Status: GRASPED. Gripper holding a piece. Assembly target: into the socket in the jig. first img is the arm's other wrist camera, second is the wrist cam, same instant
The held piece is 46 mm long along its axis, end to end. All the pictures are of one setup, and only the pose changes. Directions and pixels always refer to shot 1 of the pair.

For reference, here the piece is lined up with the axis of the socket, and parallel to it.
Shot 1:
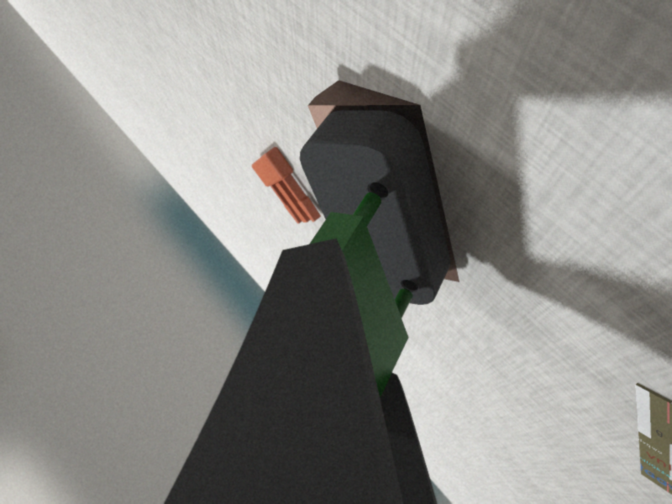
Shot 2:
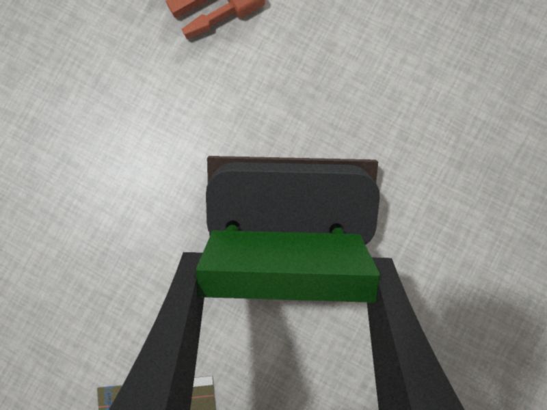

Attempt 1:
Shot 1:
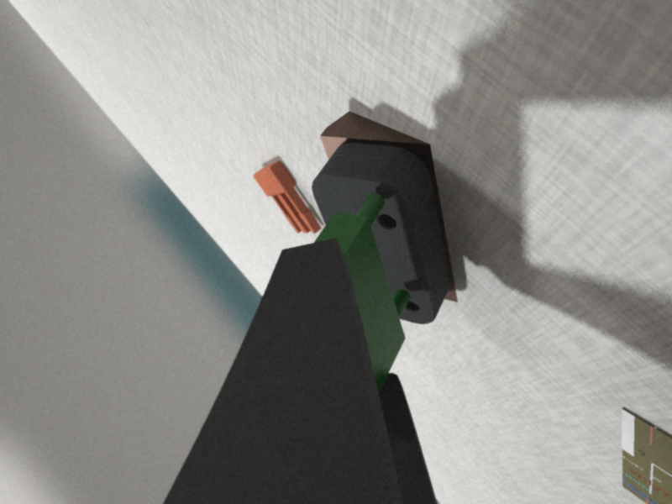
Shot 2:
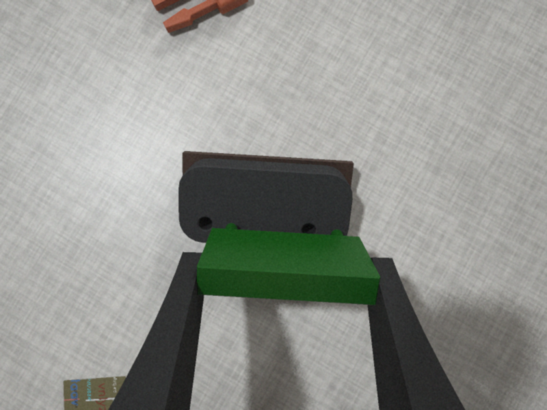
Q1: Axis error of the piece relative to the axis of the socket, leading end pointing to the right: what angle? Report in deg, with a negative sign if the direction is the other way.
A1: 0.3

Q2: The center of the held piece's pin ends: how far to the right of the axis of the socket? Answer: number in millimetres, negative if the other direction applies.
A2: -5.2

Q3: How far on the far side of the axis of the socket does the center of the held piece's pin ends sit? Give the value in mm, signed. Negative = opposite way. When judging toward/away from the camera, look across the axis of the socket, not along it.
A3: -10.4

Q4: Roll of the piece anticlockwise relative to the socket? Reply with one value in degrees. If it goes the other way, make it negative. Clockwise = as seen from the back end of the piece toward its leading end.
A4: 0.0
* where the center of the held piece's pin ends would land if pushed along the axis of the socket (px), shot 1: (394, 245)
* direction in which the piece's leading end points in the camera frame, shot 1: [0.47, -0.72, 0.51]

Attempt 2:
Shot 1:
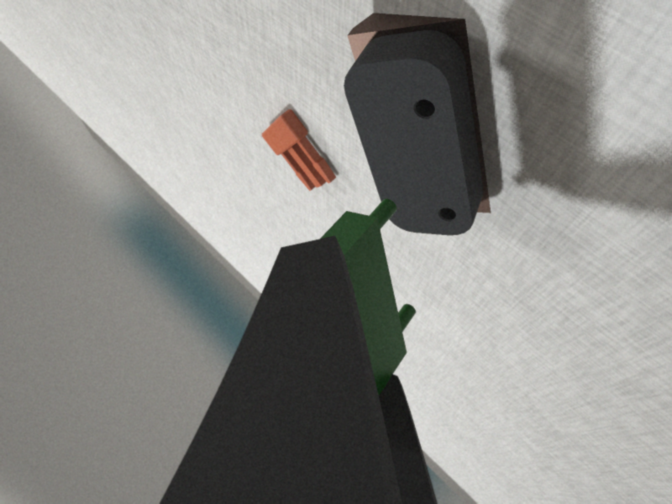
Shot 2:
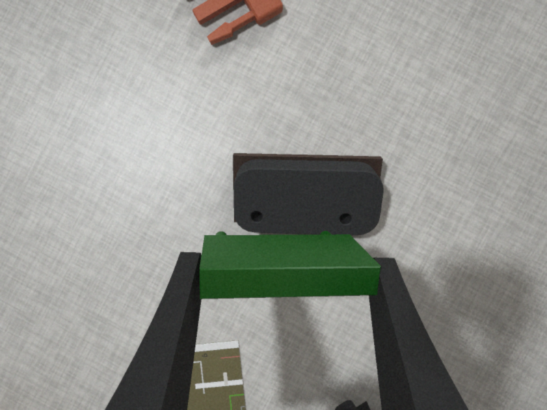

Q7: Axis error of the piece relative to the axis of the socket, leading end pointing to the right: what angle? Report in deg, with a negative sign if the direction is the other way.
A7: 11.5

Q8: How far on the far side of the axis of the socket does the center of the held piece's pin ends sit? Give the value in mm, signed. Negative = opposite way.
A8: 14.4

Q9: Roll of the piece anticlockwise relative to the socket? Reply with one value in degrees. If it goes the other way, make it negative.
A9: -1.2
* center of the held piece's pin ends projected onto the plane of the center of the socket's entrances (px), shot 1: (428, 196)
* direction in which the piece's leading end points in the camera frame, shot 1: [0.57, -0.62, 0.54]
